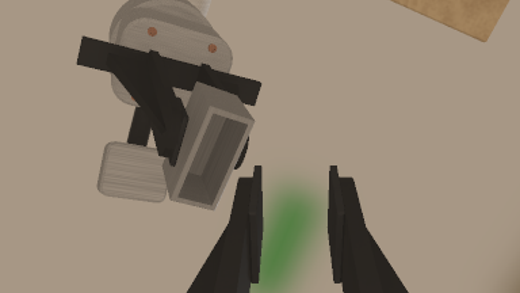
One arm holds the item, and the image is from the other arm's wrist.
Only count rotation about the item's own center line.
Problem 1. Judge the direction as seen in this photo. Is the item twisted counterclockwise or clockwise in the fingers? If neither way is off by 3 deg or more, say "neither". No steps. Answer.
clockwise

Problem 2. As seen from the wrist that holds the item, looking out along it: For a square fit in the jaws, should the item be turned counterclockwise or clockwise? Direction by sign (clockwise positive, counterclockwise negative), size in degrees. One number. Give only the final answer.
+6

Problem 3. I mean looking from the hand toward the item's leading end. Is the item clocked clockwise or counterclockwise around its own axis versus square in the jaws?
counterclockwise

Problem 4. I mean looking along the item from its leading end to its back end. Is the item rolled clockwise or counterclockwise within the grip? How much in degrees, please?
clockwise, 6 deg
